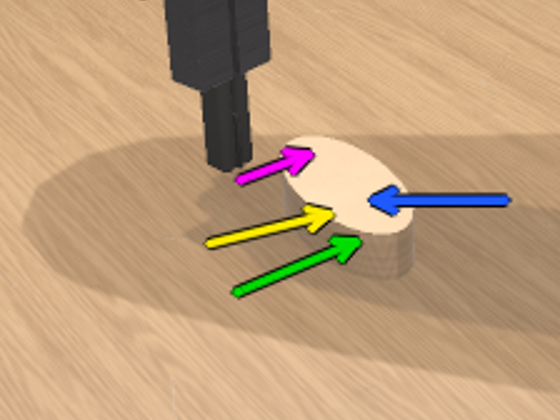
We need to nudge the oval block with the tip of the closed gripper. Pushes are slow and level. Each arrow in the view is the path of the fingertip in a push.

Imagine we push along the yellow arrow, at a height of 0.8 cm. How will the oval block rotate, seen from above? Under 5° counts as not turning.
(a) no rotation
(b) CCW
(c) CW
a
